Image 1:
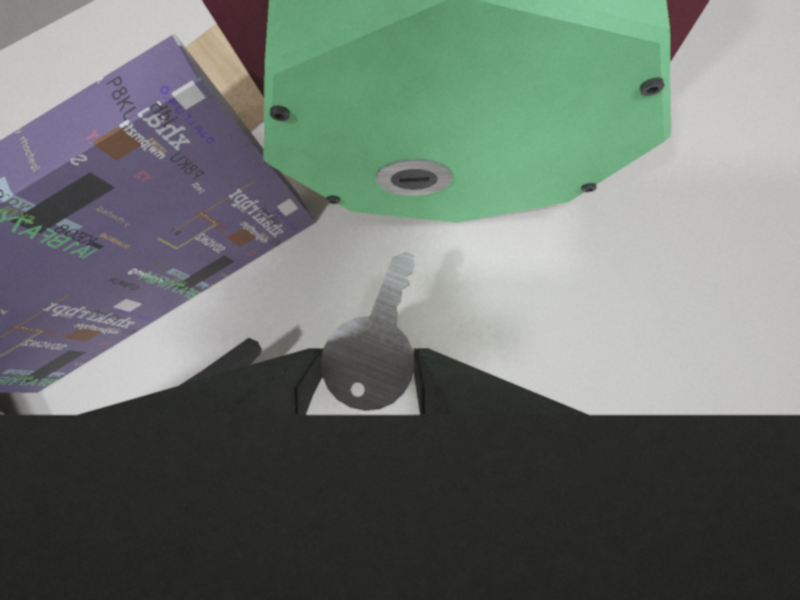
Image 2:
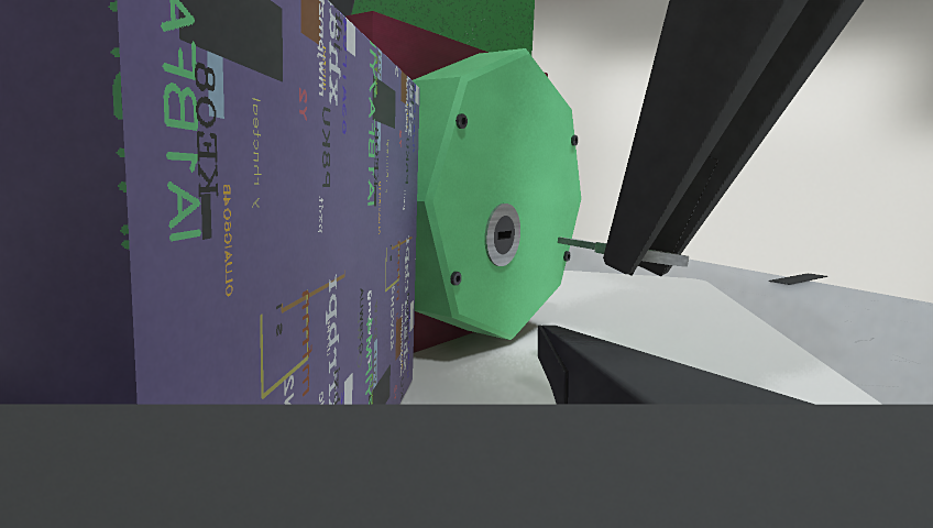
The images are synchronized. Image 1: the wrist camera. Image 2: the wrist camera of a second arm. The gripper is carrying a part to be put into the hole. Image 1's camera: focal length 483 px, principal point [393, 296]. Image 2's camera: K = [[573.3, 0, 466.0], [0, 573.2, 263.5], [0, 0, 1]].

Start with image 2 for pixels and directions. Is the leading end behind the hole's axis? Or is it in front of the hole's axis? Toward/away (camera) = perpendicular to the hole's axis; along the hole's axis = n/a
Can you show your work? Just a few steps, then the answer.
Image 2: leading end at [561, 240], hole at [504, 235]
Image 1: leading end at [409, 254], hole at [414, 179]
Let g be the gap along the axis, d the offset away from image 2's camera, and s the offset downward in image 2
s ≈ -0.3 mm
In image 2 it looks 20.1 mm out along the axis: 0.85 g + 0.52 d = 20.1
In image 1 it looks -1.4 mm across the axis (right is positive): 1.0 d - 0.03 s = -1.4
Solving: g = 24.5 mm, d = -1.4 mm
=> in front
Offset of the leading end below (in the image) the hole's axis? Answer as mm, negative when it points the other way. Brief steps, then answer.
Leading end at [561, 240], hole at [504, 235]
Gap along the axis ≈ 24.5 mm
Pushed straight in, it lands at [502, 234]
Its miss has a component of 0.8 px toward the top of the picture
Scale that way ≈ 2.63 px/mm
Offset = 0.8 / 2.63 = 0.3 mm
=> -0.3
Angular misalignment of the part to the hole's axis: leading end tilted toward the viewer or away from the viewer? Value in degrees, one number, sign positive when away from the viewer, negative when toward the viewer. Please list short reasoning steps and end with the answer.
If it were straight, the part would be seen about 64° from end-on
It's seen about 44° from end-on
Its rear end leans 64 - 44 = 20° toward the viewer, so its leading end points away from the viewer
=> 20
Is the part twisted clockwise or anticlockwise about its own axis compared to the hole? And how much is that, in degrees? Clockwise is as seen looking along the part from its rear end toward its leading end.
7 degrees clockwise
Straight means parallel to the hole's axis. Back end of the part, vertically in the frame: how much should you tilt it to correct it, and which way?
3°, up
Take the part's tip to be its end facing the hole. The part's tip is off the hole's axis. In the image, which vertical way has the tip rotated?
Up
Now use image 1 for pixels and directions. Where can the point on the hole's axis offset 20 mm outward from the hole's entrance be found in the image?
[414, 240]
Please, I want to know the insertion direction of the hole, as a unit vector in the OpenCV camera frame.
[0.01, -0.98, 0.21]
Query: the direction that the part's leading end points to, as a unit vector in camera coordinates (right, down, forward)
[0.35, -0.92, 0.14]
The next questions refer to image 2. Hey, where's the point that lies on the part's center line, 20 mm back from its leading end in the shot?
[603, 247]
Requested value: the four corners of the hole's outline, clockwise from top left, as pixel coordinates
[497, 231], [511, 230], [511, 238], [497, 239]
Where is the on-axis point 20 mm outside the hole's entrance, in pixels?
[551, 240]
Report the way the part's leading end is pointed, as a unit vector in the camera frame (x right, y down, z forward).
[-0.55, -0.15, 0.82]
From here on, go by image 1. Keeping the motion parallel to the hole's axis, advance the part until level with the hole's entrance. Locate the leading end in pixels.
[409, 179]
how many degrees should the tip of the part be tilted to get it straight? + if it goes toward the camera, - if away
-2°
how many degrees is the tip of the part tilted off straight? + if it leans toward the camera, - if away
+2°
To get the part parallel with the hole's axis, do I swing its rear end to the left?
no
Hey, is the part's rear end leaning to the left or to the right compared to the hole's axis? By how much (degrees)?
20 degrees left
